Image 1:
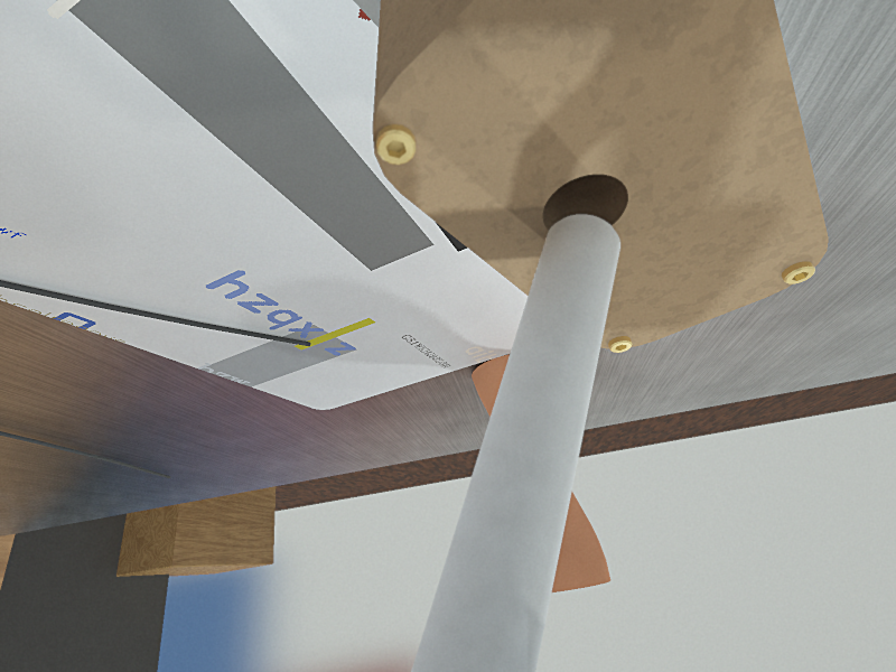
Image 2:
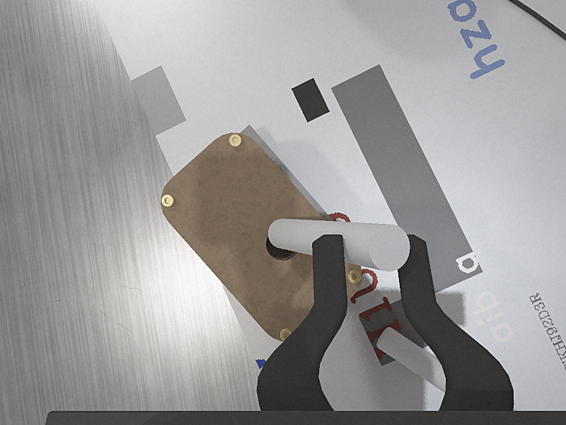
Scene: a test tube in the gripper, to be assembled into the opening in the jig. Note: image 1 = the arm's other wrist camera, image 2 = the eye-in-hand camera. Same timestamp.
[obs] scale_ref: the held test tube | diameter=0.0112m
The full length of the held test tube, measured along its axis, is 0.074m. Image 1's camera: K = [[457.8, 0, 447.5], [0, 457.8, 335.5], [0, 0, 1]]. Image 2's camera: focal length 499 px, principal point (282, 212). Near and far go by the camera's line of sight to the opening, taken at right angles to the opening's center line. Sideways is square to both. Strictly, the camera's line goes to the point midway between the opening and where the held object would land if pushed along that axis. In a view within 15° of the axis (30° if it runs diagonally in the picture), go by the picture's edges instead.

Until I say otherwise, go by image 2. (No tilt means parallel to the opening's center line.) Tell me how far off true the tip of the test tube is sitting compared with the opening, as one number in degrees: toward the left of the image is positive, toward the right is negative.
21.9°

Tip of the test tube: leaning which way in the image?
Left

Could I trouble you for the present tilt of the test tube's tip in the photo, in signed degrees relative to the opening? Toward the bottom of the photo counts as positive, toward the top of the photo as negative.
+2.5°

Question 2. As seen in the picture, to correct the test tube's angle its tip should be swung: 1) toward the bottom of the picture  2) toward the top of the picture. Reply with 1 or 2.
2

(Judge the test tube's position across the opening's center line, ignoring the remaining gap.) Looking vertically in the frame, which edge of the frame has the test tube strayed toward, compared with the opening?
The top edge

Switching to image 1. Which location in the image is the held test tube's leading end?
(583, 239)

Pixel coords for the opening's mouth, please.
(584, 209)

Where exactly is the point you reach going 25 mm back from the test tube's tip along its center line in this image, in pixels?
(548, 376)

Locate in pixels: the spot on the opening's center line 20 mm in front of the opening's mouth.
(618, 317)

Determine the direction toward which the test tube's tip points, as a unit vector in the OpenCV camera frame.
[0.32, -0.82, 0.48]

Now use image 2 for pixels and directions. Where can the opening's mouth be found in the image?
(282, 244)

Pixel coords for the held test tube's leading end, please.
(281, 233)

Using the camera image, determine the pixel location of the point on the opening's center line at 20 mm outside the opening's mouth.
(281, 250)

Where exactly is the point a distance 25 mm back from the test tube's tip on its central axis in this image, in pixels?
(307, 236)

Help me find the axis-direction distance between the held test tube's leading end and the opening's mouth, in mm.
2

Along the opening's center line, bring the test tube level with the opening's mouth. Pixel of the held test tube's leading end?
(281, 232)

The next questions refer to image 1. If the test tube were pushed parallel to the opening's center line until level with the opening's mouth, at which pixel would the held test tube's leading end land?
(580, 229)

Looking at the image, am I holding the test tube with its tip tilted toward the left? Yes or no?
No

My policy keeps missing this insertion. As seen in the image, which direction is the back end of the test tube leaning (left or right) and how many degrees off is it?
Left, 20.8 degrees
